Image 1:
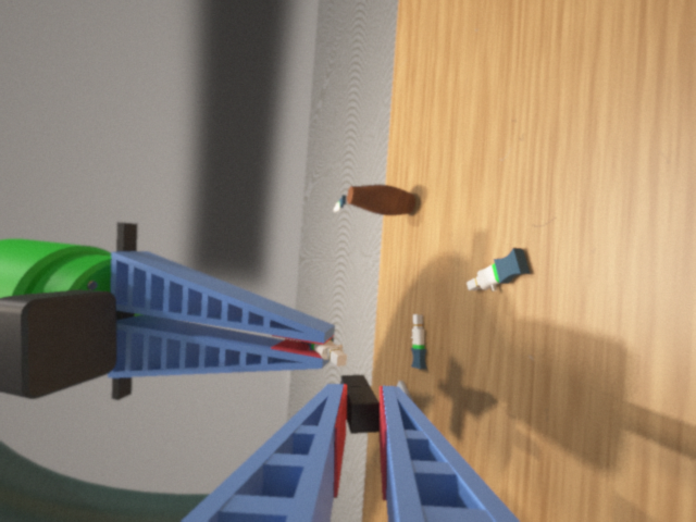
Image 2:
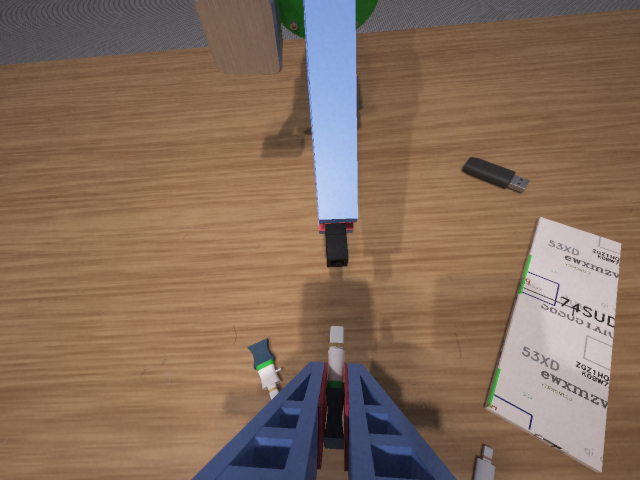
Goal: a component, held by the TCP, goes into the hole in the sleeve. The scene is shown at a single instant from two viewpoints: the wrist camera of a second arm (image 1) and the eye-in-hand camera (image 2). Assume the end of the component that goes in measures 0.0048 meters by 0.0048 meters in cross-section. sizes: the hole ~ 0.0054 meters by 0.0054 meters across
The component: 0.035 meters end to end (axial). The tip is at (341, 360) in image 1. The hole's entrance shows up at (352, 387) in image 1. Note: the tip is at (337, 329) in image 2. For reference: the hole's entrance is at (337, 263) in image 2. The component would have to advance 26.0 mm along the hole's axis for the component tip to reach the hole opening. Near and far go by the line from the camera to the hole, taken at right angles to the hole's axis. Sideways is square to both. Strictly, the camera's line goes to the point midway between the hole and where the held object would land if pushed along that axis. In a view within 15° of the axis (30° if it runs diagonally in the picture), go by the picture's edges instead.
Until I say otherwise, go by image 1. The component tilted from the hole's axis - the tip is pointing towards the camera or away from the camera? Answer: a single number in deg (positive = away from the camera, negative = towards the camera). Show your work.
Tip at (341, 360)
20 mm back along its center line: (323, 345)
If it were straight, that would be at (337, 349)
The difference has a component of 8.9 px towards the camera
At about 2.03 px/mm, that's 8.9 / 2.03 = 4.4 mm
Its rear end leans asin(4.4 / 20) = 13° that way, so its tip points away from the camera
So: 13
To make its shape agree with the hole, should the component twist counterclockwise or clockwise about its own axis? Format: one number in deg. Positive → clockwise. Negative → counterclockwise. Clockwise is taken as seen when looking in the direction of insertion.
2
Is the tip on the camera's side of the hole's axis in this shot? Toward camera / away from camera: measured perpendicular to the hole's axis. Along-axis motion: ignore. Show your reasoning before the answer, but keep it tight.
Image 1: tip at (341, 360), hole at (352, 387)
Image 2: tip at (337, 329), hole at (337, 263)
Let g be the gap along the axis, d the offset away from image 1's camera, and s the offset to the right in image 1
s ≈ 0.0 mm
In image 1 it looks 11.5 mm out along the axis: 0.37 g - 0.93 d = 11.5
In image 2 it looks 23.9 mm out along the axis: 0.93 g + 0.16 d + 0.33 s = 23.9
Solving: g = 26.0 mm, d = -2.0 mm
So: Yes
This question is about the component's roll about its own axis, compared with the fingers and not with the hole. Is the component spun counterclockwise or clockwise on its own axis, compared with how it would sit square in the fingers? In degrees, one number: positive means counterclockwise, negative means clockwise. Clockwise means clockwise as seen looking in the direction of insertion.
0
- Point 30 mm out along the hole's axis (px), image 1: (342, 362)
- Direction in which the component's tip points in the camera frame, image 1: [0.46, 0.09, -0.89]
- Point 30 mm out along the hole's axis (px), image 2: (342, 340)
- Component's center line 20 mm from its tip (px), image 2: (335, 387)
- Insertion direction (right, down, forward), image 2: [-0.04, -0.90, 0.44]
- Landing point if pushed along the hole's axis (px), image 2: (333, 262)
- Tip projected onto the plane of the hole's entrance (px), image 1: (350, 382)
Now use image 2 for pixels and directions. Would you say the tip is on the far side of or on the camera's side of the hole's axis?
Camera's side
